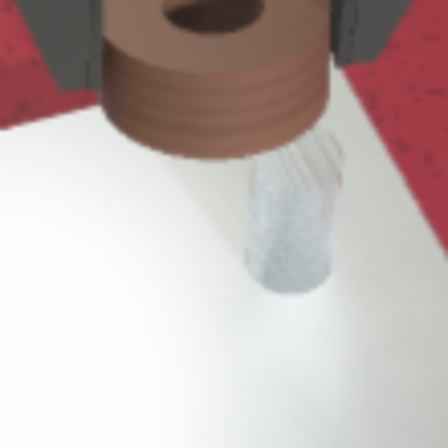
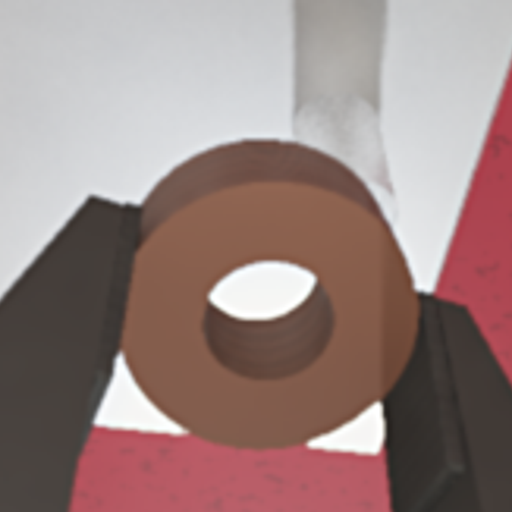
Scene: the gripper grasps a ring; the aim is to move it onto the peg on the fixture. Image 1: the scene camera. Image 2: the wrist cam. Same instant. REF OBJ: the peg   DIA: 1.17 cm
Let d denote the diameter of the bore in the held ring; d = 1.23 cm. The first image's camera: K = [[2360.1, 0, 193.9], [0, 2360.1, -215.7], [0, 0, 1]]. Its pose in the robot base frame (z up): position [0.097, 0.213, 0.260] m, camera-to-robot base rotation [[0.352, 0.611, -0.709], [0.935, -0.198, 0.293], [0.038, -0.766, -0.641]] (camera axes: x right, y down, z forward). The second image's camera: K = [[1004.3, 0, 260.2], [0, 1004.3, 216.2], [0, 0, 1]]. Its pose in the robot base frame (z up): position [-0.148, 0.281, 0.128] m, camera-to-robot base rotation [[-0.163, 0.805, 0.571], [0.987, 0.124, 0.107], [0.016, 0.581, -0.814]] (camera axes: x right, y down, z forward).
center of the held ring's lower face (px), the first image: (213, 92)
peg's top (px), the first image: (299, 155)
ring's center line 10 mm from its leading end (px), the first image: (213, 23)
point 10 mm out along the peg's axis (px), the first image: (304, 101)
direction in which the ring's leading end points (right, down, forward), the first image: [0.02, 0.89, 0.46]
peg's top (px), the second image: (349, 220)
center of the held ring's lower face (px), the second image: (258, 265)
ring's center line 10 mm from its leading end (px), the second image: (266, 311)
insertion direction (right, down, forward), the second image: [-0.02, -0.58, 0.81]
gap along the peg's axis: 13 mm
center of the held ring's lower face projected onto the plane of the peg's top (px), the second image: (257, 193)
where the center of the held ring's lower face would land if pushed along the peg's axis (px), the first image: (209, 165)
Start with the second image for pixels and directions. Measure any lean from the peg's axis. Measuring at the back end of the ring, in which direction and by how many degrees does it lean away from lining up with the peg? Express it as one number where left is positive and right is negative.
-4.9°
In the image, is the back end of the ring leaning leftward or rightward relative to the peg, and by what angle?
Rightward, 4.9°
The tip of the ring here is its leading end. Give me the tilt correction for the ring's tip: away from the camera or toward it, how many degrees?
Toward the camera, 12.2°
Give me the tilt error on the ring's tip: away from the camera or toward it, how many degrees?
Away from the camera, 12.2°
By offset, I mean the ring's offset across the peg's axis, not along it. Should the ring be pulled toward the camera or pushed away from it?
pushed
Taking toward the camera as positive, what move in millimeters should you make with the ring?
-5 mm
